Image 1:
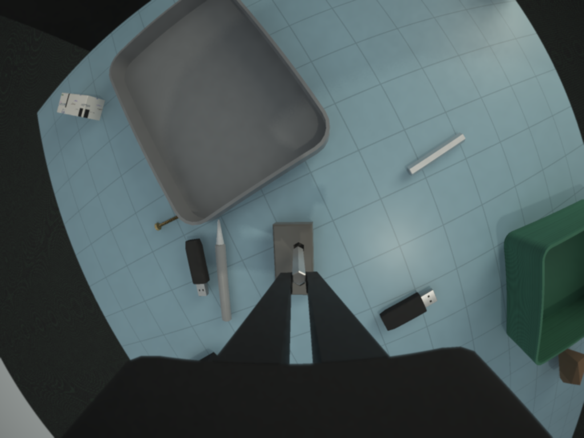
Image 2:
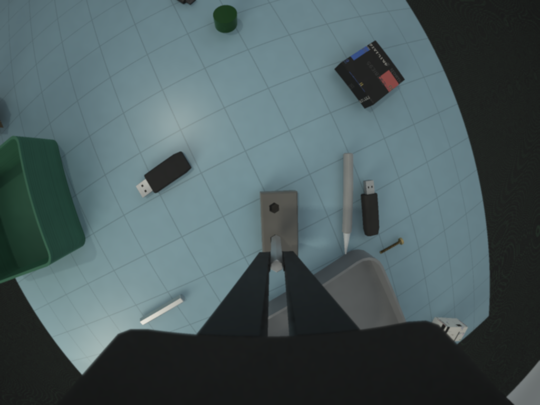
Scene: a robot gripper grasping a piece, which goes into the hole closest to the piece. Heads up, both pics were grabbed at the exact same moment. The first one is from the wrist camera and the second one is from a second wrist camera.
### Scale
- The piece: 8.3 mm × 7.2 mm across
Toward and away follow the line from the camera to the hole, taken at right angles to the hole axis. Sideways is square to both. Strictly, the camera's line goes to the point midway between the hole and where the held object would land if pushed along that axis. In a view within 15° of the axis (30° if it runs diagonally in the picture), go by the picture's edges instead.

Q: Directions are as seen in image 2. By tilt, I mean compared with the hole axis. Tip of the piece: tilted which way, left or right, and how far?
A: 6° to the right
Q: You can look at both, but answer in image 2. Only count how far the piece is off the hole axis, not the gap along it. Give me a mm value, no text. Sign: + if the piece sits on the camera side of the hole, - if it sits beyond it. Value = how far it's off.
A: 1.5
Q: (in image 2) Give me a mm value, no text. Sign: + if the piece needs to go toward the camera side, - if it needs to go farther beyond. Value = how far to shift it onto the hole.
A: -1.5
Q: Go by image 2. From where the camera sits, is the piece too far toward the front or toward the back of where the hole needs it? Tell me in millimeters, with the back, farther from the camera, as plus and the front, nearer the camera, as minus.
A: -1.5 mm
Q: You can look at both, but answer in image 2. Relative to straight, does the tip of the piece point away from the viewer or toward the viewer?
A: away
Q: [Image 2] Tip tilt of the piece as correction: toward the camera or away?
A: As correction, the tip should be tilted 3° toward the camera.
